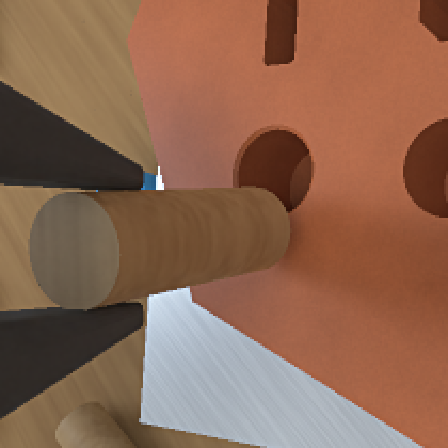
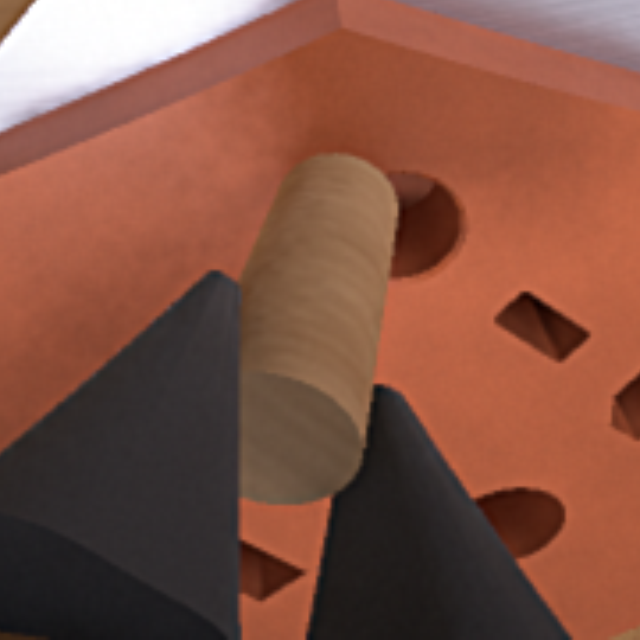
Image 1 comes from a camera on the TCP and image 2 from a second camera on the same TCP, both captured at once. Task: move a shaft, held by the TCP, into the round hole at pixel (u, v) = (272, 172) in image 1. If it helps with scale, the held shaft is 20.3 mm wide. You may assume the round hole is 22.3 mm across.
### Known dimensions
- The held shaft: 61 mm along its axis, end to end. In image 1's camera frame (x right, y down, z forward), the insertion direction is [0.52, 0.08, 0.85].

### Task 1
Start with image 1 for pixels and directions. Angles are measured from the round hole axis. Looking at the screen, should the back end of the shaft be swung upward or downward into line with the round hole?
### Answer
upward

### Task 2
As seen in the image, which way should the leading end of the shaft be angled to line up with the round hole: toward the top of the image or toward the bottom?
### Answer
bottom

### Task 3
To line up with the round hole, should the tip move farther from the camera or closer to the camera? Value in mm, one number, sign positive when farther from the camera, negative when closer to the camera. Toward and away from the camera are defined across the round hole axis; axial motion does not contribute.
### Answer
3.4

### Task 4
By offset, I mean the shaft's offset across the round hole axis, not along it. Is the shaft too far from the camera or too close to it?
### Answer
Too close to the camera, by 3.4 mm.

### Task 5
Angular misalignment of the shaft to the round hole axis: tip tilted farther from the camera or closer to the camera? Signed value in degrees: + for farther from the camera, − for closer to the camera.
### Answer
5.9

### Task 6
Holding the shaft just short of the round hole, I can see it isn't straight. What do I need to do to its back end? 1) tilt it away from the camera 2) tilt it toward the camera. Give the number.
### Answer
1

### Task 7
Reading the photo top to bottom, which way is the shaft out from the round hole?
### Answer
Toward the bottom

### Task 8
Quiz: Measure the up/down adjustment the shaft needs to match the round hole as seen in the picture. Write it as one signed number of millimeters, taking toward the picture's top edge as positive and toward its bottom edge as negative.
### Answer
+14.5 mm
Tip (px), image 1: (253, 229)
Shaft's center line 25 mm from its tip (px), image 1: (194, 236)
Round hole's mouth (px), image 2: (400, 230)
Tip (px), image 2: (336, 208)
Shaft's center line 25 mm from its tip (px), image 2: (315, 283)
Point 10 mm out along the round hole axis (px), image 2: (406, 259)
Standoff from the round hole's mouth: 7.7 mm
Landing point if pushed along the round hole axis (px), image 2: (334, 187)
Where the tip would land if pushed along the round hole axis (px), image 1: (270, 231)

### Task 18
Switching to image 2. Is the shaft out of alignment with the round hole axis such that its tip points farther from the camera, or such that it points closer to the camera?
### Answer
Farther
